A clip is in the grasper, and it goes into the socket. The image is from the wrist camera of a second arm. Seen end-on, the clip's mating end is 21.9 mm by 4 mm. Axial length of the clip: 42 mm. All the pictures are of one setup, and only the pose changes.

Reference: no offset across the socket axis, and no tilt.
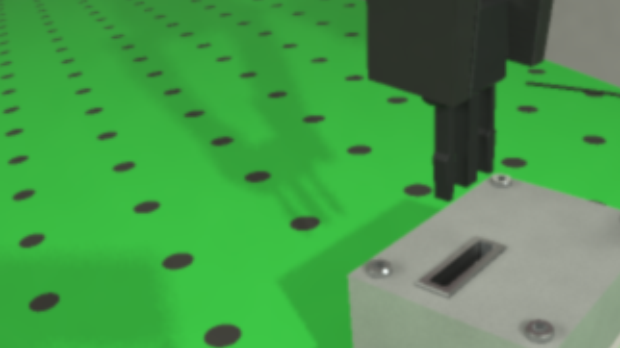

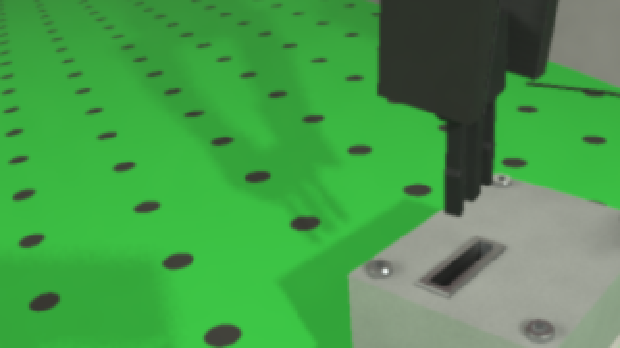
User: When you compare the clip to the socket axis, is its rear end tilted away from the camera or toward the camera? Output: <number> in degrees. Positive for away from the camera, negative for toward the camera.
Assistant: 0
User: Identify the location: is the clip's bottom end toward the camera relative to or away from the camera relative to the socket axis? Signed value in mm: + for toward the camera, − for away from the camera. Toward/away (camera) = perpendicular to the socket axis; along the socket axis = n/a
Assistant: 2
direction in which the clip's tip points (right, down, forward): [0.02, 0.87, 0.50]
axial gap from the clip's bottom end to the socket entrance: 19 mm

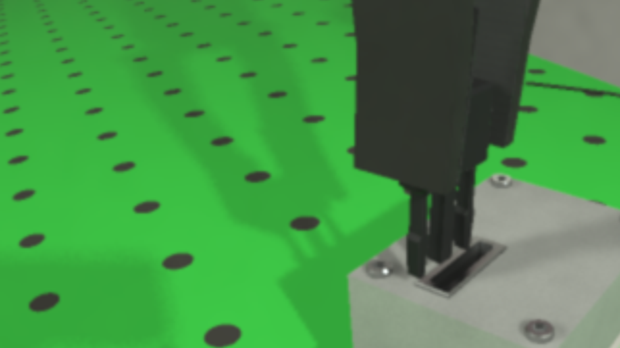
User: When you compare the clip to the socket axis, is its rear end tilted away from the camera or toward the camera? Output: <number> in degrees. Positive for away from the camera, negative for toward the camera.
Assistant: 0
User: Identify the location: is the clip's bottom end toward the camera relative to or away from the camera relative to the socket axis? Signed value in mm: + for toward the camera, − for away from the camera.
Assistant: 4
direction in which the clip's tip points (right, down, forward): [-0.01, 0.86, 0.51]
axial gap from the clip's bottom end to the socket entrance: 3 mm

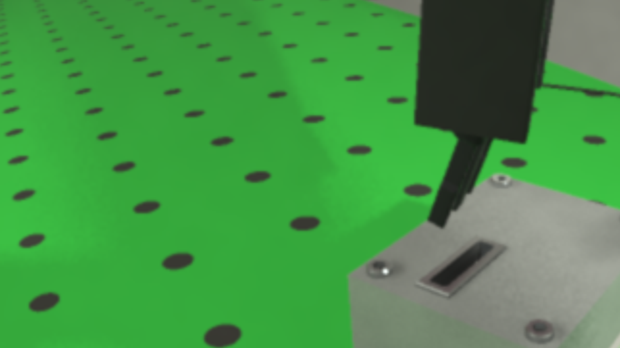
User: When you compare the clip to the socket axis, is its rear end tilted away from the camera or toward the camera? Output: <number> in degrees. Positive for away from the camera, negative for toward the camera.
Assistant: -7
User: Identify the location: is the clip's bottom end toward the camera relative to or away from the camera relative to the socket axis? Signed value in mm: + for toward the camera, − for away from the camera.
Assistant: 5
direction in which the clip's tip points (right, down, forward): [-0.25, 0.75, 0.61]
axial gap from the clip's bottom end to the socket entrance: 18 mm
